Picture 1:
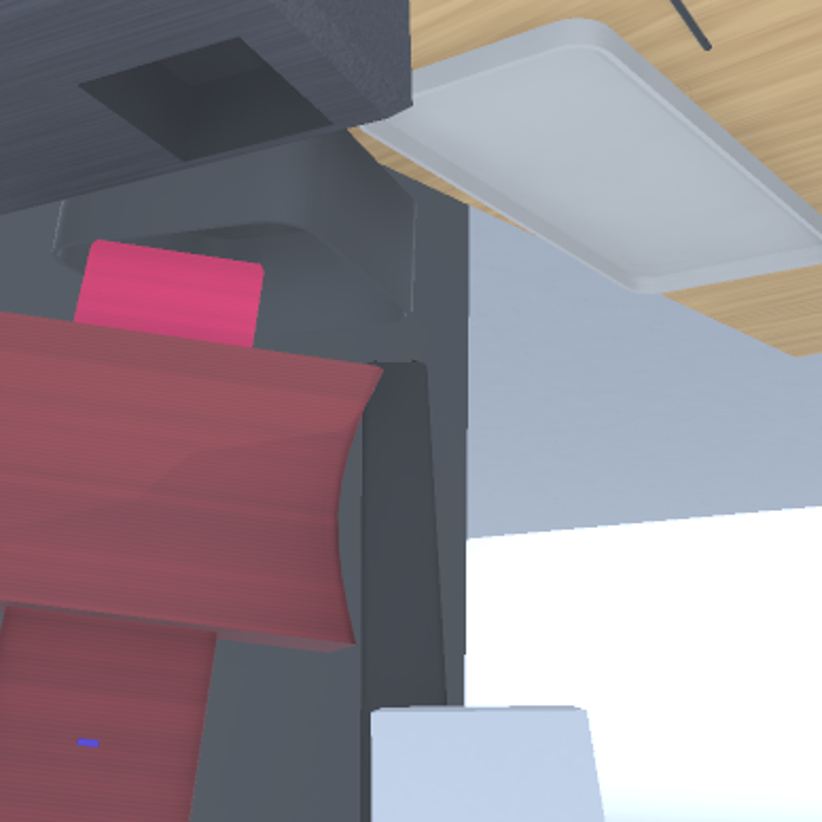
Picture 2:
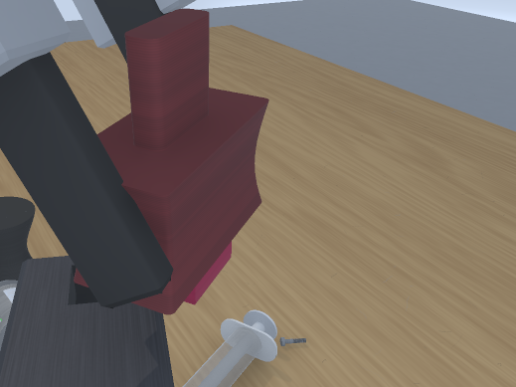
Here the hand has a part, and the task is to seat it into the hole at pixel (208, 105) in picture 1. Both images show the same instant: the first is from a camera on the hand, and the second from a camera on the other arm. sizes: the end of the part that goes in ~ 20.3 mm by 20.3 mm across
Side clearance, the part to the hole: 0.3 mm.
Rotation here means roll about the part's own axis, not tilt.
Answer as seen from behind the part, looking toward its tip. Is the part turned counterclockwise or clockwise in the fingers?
clockwise

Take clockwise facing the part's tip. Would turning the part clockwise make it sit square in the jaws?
yes

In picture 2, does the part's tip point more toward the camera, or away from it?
away
